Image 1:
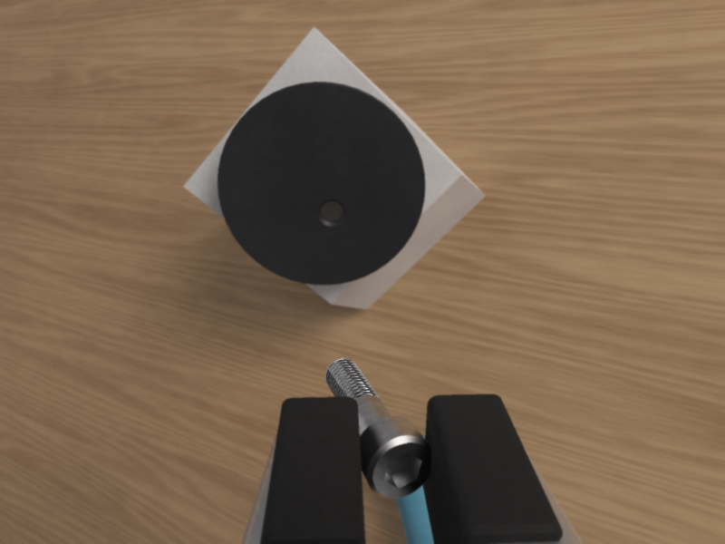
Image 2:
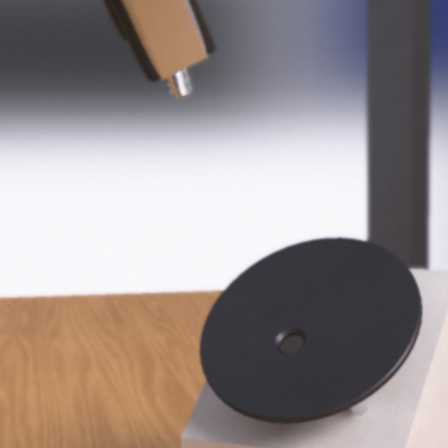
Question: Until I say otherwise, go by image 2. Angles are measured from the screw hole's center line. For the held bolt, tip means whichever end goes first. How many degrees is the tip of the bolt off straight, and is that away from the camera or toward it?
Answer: 16°, away from the camera
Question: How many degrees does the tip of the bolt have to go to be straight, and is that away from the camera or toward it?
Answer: 16°, toward the camera
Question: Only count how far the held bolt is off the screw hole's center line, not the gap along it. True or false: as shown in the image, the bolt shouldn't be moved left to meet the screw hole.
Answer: False
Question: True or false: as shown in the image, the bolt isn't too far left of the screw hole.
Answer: True
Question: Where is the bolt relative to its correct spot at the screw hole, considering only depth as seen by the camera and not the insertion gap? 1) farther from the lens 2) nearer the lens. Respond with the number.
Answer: 2
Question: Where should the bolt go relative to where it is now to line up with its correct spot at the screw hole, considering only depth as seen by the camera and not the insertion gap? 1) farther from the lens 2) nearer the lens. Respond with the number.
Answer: 1
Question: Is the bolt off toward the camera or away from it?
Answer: toward
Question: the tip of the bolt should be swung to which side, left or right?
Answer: right
